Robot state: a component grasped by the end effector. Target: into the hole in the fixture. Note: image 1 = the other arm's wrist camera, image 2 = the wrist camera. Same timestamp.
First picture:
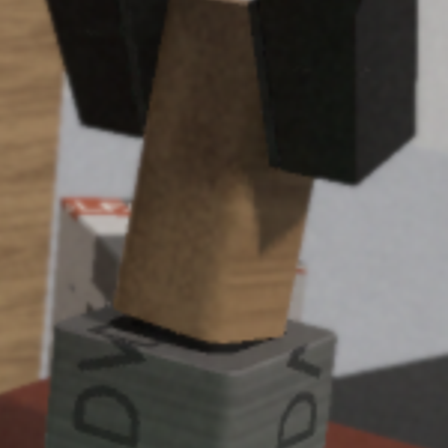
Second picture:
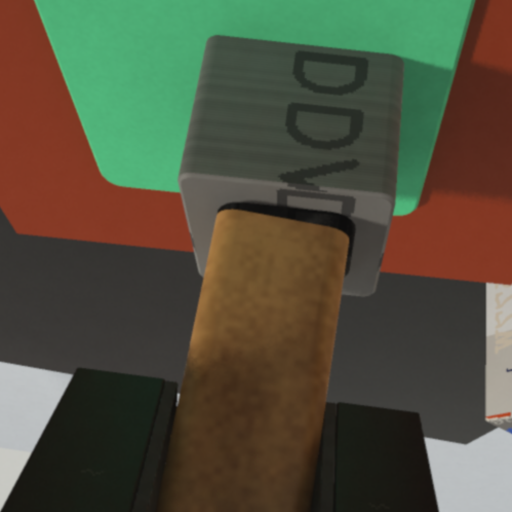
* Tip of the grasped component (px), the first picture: (198, 320)
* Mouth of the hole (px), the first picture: (197, 327)
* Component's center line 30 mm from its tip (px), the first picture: (250, 50)
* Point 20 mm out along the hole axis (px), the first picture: (214, 149)
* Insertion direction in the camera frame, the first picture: [-0.06, 0.97, 0.24]
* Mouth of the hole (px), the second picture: (286, 244)
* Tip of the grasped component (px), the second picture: (280, 247)
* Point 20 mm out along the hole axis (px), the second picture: (266, 401)
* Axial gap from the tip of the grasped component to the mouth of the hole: 1.1 mm
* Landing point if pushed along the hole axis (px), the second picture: (281, 239)
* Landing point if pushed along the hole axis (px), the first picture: (197, 330)
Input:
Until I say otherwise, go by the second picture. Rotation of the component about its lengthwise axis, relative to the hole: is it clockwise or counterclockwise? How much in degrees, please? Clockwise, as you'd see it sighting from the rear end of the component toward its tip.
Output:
Clockwise, 5 deg
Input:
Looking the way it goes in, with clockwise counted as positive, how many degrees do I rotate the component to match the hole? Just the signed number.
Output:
-5
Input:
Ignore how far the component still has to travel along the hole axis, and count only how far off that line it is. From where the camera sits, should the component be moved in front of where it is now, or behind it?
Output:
behind
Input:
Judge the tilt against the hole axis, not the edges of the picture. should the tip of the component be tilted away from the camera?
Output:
yes
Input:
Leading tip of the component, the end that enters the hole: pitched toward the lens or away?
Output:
Toward the lens
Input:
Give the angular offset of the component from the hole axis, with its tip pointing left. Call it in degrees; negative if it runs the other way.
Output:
-2
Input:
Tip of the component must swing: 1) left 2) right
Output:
1
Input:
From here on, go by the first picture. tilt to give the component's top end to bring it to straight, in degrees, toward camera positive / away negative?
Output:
+4°
